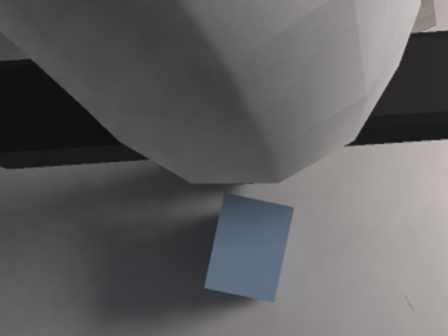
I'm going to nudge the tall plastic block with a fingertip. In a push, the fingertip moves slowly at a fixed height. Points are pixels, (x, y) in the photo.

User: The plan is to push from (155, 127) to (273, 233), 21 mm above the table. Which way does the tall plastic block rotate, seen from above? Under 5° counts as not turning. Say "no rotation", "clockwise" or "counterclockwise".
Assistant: clockwise
